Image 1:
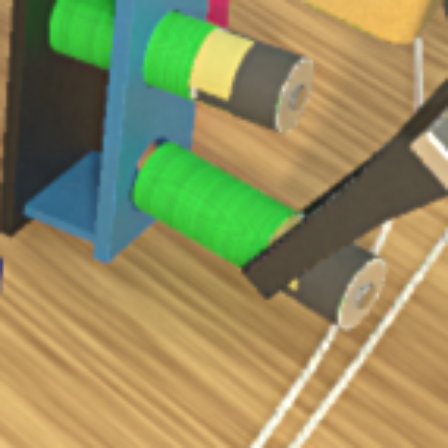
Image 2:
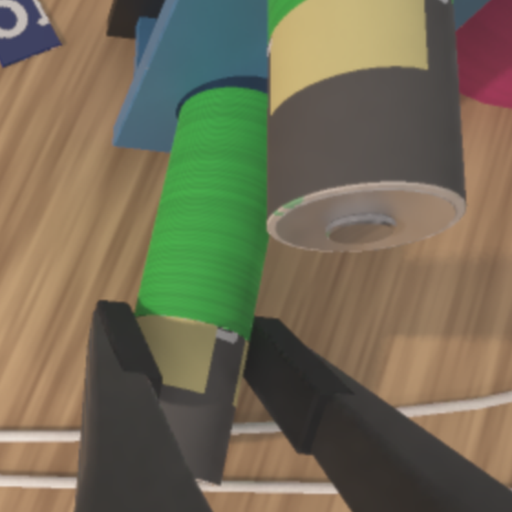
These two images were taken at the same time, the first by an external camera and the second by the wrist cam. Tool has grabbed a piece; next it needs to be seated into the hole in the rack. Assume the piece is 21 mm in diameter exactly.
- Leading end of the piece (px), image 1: (156, 175)
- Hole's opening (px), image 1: (150, 174)
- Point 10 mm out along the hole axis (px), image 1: (181, 186)
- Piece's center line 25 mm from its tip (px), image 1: (227, 216)
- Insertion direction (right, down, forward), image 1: [-0.82, -0.33, 0.48]
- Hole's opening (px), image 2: (233, 109)
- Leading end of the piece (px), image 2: (234, 117)
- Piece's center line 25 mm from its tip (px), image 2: (209, 236)
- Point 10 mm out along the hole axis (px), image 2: (232, 156)
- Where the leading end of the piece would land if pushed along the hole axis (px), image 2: (234, 110)
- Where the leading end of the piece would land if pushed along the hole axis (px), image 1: (151, 173)
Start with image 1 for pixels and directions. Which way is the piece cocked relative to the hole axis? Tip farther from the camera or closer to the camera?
Farther
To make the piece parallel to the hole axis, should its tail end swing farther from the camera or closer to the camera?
Farther
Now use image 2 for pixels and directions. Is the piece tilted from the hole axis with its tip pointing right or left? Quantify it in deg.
9° right
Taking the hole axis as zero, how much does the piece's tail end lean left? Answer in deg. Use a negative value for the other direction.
9
